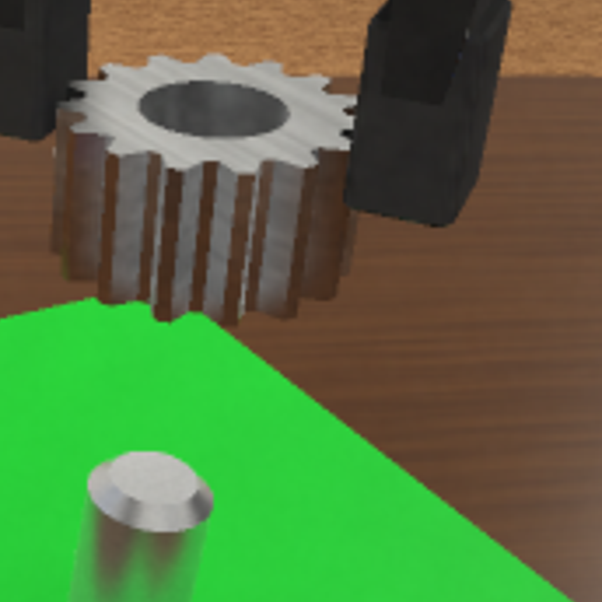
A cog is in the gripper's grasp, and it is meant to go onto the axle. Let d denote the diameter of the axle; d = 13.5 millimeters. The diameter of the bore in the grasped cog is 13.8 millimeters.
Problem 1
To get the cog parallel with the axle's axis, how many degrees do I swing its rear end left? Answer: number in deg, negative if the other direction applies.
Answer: -5
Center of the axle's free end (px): (153, 477)
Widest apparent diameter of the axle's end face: 90 px
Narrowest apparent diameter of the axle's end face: 51 px
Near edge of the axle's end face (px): (148, 503)
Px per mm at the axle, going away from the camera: 5.5
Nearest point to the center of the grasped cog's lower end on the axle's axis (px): (198, 253)
